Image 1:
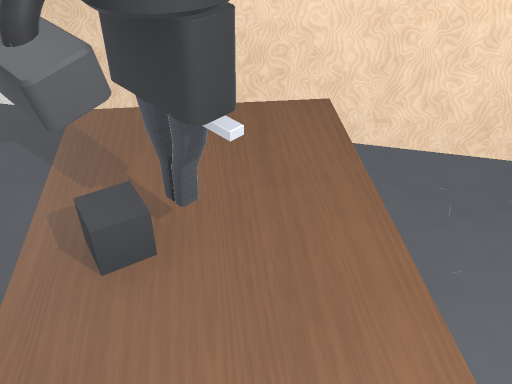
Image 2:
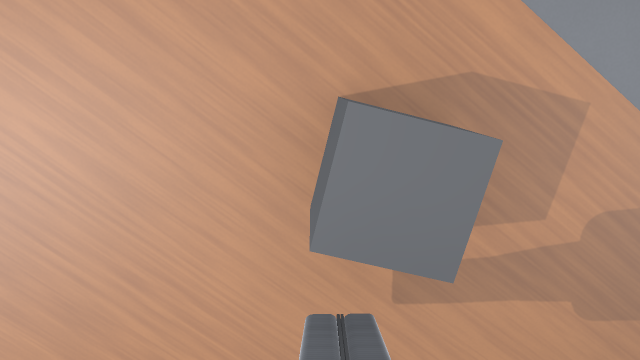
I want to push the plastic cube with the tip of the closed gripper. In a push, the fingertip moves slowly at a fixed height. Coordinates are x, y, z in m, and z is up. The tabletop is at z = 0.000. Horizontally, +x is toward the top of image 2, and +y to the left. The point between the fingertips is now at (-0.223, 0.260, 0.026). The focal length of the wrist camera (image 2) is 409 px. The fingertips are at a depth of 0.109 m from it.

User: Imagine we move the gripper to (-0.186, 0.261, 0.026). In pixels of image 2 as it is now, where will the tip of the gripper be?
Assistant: (335, 203)

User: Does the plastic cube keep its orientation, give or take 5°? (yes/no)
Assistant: no
